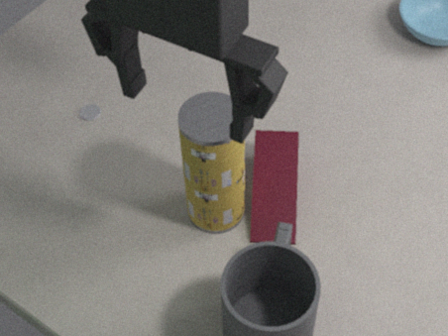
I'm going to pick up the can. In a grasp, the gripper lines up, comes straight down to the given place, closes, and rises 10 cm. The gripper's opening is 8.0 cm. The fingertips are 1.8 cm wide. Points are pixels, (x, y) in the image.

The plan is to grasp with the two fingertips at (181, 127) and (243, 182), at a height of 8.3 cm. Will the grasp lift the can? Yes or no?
Yes
